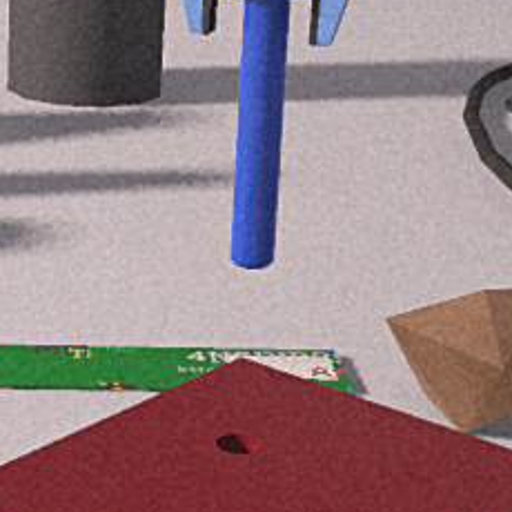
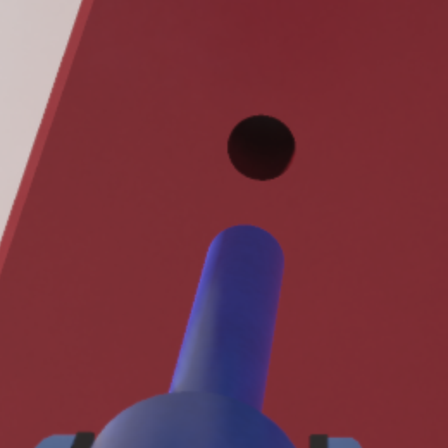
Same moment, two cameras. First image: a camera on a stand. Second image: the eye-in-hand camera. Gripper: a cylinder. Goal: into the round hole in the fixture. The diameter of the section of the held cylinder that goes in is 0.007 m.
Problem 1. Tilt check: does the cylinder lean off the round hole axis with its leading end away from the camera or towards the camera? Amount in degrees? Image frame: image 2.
1° away
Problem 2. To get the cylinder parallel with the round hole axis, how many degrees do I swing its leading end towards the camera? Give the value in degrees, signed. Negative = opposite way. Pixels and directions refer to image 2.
1
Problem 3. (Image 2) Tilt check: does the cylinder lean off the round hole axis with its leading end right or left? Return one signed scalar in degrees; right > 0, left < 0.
1
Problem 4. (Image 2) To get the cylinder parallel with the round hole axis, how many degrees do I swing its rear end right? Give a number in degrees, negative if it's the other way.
1
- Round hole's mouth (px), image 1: (238, 443)
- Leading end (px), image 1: (251, 264)
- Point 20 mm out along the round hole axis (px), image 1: (246, 328)
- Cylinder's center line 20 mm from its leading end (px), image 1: (259, 139)
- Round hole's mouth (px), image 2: (261, 148)
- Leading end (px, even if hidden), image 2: (246, 258)
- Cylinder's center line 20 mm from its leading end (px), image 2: (226, 349)
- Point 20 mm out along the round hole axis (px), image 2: (251, 215)
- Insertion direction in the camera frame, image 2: [0.01, -0.46, 0.89]
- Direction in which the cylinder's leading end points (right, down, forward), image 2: [0.03, -0.44, 0.90]
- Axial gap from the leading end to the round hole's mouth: 31 mm
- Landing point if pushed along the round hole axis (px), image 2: (262, 147)
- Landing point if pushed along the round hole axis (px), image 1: (238, 443)
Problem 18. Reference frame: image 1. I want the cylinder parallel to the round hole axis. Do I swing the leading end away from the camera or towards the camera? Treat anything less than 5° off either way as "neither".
neither
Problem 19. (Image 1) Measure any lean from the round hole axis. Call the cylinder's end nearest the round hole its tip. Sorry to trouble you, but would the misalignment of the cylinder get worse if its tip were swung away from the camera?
No
